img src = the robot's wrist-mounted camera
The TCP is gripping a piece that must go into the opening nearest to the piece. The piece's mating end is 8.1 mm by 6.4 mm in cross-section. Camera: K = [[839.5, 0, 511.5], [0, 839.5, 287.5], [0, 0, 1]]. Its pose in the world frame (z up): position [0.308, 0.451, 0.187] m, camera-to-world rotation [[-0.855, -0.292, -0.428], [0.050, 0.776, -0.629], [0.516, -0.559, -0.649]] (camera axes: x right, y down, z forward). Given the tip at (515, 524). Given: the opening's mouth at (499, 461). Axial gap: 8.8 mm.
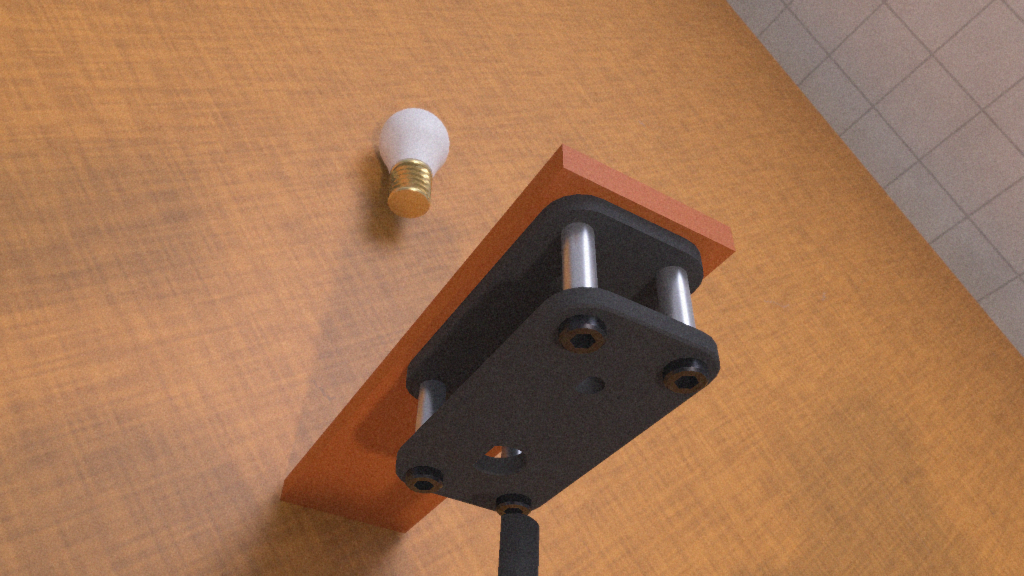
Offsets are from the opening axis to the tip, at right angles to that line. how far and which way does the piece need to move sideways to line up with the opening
2.9 mm left
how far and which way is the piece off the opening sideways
2.9 mm right
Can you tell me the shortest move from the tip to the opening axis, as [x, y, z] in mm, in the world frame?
[5.2, -0.4, 3.2]
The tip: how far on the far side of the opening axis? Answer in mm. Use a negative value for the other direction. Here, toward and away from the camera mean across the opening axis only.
5.4
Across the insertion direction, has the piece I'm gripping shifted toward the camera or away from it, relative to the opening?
It has shifted away from the camera.
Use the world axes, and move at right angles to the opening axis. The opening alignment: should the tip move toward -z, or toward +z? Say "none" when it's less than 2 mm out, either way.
+z
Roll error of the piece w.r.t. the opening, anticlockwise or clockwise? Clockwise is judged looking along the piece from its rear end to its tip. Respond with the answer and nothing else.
Anticlockwise
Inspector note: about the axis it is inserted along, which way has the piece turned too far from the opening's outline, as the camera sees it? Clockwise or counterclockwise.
counterclockwise
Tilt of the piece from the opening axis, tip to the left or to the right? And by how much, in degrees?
1 degree right
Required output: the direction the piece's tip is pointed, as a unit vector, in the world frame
[-0.14, -0.99, -0.06]
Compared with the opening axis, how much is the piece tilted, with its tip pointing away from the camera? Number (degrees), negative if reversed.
5
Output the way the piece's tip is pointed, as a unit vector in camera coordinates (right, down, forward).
[0.04, -0.69, 0.72]
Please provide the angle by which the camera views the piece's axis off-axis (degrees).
59
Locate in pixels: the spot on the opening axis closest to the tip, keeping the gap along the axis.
(498, 509)
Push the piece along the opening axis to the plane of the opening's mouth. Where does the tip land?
(515, 477)
